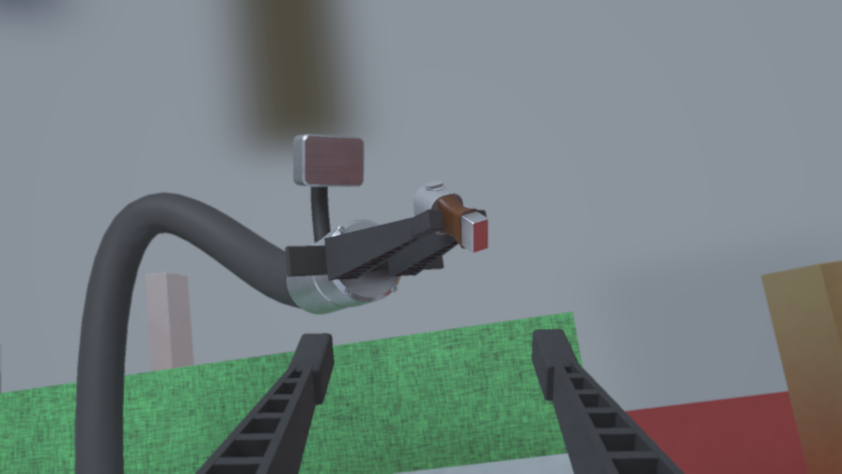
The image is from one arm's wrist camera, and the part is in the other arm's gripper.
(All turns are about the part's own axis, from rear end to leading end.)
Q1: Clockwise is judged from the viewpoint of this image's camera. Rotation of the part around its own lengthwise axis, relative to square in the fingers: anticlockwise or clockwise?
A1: Anticlockwise
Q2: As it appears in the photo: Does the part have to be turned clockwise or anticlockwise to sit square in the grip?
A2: Clockwise
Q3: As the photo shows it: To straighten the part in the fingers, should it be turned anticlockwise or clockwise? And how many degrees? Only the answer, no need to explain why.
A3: 15° clockwise
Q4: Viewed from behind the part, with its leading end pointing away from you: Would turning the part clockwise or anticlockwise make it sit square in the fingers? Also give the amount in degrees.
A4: 15° anticlockwise
